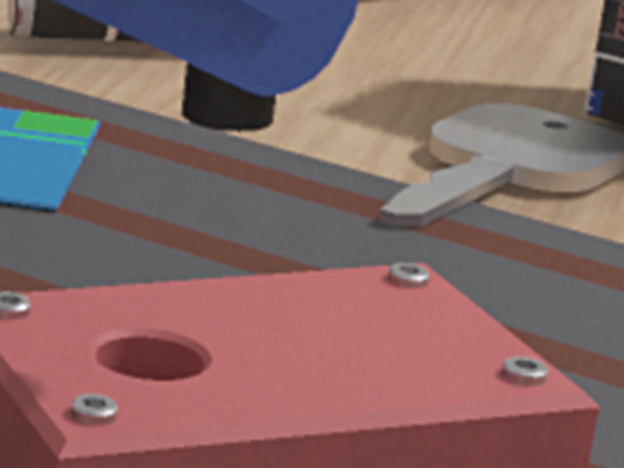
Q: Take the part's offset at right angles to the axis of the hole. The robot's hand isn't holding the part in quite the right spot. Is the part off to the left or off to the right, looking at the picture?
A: It's off to the right.

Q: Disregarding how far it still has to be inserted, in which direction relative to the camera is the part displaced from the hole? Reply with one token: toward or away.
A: toward

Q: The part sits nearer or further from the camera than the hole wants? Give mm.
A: Nearer, 2.7 mm.

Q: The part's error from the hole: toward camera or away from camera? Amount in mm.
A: Toward camera, 2.7 mm.
